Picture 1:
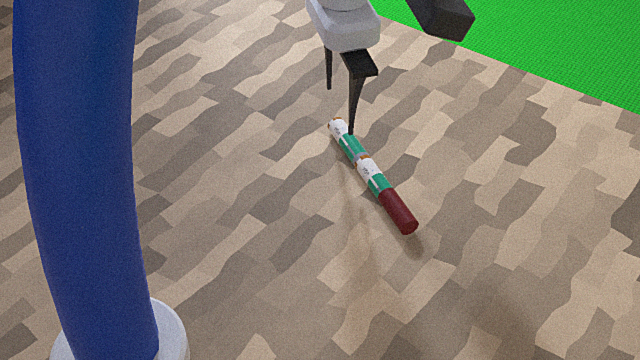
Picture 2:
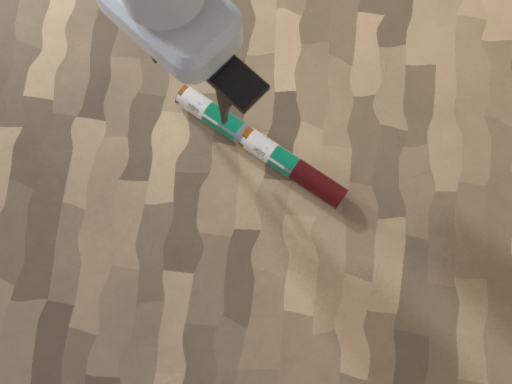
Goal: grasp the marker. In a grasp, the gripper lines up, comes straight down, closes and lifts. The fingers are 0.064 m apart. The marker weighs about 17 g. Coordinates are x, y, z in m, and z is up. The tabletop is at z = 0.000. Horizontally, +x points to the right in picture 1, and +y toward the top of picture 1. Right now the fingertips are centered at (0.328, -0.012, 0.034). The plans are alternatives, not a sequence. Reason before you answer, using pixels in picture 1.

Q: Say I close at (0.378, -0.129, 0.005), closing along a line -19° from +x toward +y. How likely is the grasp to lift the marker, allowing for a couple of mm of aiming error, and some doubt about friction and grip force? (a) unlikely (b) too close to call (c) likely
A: Open fingertips: (366, 223) and (444, 243)
Their height above the table: 0.005 m
Way in: clear.
The fingers overlap it by 0.010 m from their tips.
They meet a corner or a slope.
That's too steep for friction to hold.
Answer: a

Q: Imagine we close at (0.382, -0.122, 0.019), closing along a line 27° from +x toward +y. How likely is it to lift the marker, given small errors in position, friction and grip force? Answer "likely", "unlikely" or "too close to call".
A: Open fingertips: (374, 228) and (443, 201)
Their height above the table: 0.019 m
Way in: clear.
Between the pads: nothing. They close 0.003 m short of it.
Answer: unlikely
